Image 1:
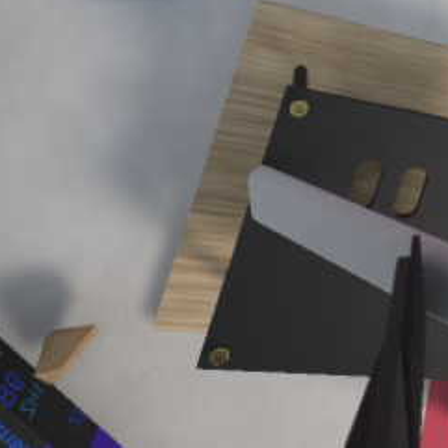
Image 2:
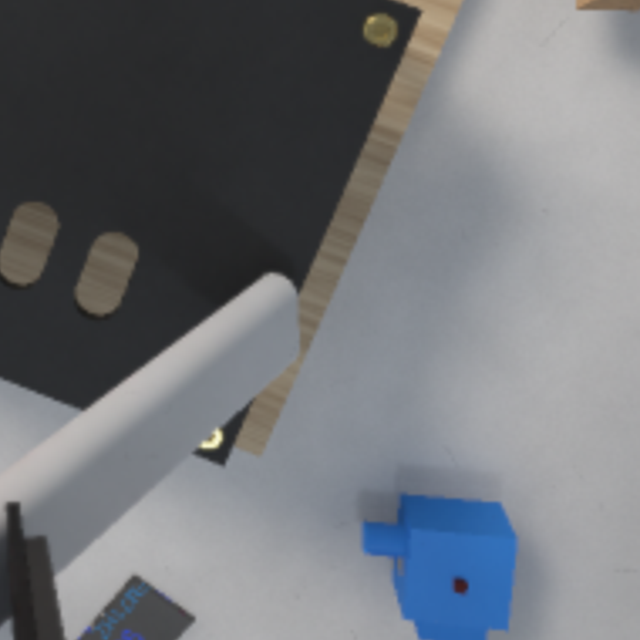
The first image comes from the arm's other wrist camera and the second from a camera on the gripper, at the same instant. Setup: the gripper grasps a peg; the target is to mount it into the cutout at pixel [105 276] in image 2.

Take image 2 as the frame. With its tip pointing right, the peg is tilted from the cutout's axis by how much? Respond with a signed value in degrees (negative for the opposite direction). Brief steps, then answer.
Tip at (281, 316)
50 mm back along its center line: (114, 454)
If it were straight, that would be at (314, 483)
The difference has a component of 198.8 px left
At about 7.23 px/mm, that's 198.8 / 7.23 = 27.5 mm
Its rear end leans asin(27.5 / 50) = 33° that way, so its tip points right
Final answer: 33
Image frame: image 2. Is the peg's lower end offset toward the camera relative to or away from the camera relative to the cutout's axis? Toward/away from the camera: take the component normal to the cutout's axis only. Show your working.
Image 2: tip at (281, 316), cutout at (105, 276)
Image 1: tip at (260, 192), cutout at (365, 185)
Let g be the gap along the axis, d the offset away from image 2's camera, and s the offset to the right in image 2
s ≈ 31.6 mm
In image 2 it looks 0.8 mm out along the axis: 0.41 g + 0.9 d - 0.17 s = 0.8
In image 1 it looks -6.9 mm out along the axis: 0.46 g - 0.88 d - 0.09 s = -6.9
Solving: g = 2.3 mm, d = 5.8 mm
Final answer: away
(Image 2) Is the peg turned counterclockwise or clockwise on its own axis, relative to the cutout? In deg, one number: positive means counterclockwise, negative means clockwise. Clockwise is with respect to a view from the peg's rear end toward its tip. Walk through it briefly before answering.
Across its tip, its midline runs from (267, 312) to (296, 320)
Matched to the cutout, that would run from (268, 306) to (295, 325)
So it's rolled about 22° counterclockwise
Final answer: 22
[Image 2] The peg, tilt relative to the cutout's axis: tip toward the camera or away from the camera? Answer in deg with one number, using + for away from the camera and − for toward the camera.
-3
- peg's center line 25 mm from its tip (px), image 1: (306, 214)
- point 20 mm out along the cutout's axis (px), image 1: (371, 217)
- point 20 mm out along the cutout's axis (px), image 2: (97, 326)
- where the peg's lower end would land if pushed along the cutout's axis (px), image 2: (280, 310)
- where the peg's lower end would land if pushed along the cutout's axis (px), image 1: (260, 188)
